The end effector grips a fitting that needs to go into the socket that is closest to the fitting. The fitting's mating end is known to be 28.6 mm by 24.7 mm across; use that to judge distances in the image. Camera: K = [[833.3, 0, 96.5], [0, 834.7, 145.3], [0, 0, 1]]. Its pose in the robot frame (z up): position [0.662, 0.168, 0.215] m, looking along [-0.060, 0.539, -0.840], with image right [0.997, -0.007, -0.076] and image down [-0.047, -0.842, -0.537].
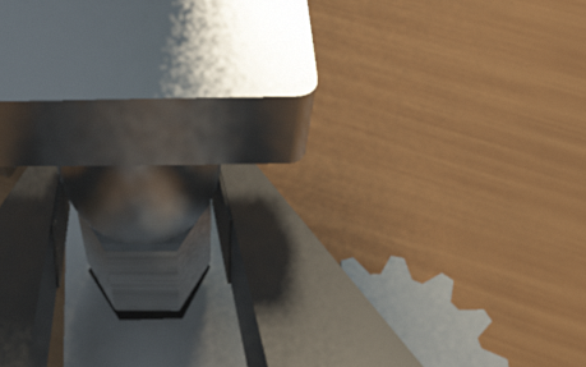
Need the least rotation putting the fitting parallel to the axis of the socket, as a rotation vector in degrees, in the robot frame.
[6, 1, 0]

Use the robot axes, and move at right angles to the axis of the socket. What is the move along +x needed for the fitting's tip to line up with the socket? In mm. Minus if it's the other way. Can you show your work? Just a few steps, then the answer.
Move right ≈ 0.0 mm, along [1.00, 0.01, 0.00]
Move to the far side ≈ -0.1 mm, along [-0.01, 1.00, 0.00]
x: 0.0 × 1.0 + -0.1 × -0.01 = 0.0 mm
=> 0.0

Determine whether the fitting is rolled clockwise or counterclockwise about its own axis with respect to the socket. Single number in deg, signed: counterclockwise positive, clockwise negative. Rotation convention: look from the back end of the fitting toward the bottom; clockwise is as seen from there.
-3

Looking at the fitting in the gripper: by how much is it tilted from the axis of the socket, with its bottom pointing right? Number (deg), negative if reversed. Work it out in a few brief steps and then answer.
Bottom at (148,264)
50 mm back along its center line: (135,128)
If it were straight, that would be at (142,150)
The difference has a component of 5.3 px left
At about 5.42 px/mm, that's 5.3 / 5.42 = 1.0 mm
Its back end leans asin(1.0 / 50) = 1° that way, so its bottom points right
=> 1

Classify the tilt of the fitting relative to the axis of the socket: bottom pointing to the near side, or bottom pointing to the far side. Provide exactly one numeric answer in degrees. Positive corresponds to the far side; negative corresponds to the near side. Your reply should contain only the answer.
-6

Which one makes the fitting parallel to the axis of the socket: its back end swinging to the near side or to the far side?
near side

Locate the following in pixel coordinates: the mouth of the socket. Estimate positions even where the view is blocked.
(149,269)

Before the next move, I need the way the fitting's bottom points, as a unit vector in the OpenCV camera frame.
[0.10, 0.62, 0.78]

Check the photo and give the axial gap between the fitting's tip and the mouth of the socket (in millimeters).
2.3 mm

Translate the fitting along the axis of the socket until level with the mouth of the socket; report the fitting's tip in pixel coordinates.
(148,268)
